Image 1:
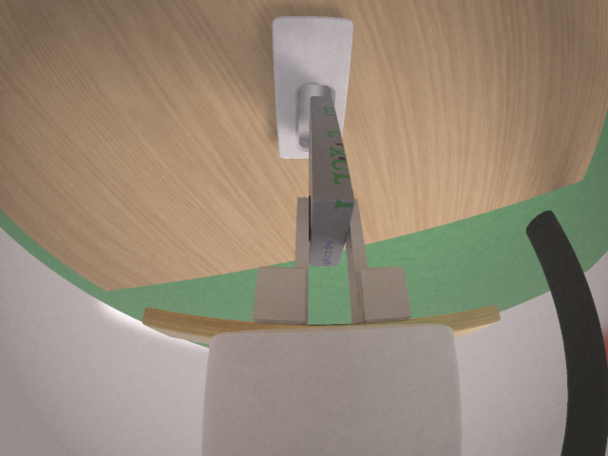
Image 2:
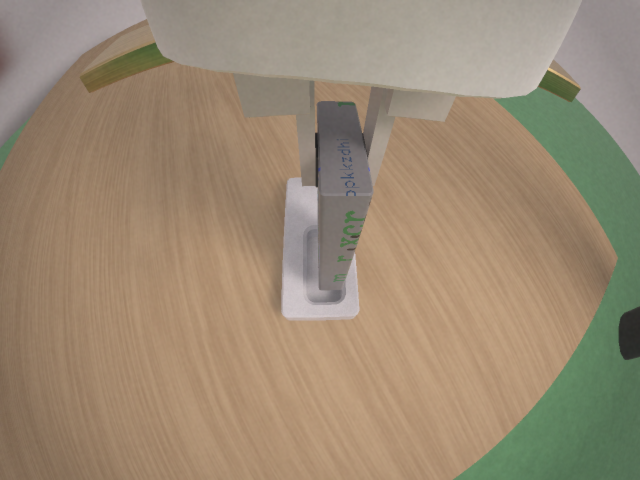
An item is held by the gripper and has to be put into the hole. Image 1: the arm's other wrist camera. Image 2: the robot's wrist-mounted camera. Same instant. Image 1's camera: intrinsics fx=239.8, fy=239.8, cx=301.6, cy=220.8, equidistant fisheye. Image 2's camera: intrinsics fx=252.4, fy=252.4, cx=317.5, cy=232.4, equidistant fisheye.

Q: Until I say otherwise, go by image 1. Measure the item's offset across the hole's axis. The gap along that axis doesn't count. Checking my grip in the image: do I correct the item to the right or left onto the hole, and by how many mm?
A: Left, 3.3 mm

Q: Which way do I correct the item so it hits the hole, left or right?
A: left

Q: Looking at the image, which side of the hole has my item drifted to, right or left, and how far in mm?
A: Right, 3.3 mm
